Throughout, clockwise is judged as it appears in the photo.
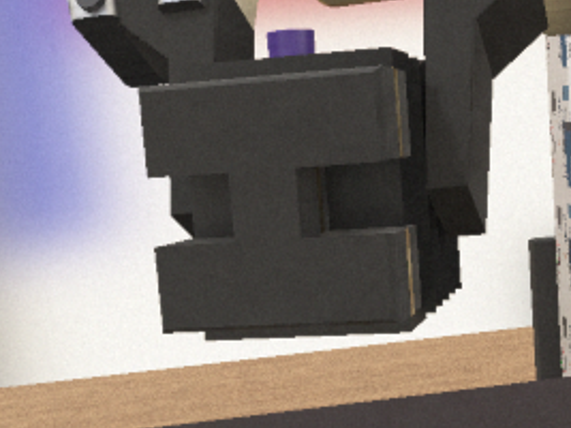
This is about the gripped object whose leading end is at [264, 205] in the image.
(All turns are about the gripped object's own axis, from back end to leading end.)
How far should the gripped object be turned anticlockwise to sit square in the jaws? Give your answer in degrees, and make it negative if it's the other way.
1.9
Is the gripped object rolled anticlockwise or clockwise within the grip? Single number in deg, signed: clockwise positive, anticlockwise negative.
1.9
